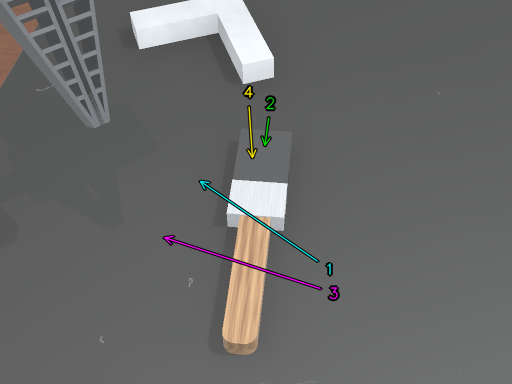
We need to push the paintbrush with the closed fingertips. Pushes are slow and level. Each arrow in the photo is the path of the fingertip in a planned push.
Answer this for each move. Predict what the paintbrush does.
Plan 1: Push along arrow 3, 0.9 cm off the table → It slides, and turns clockwise by about 50° (seen from above).
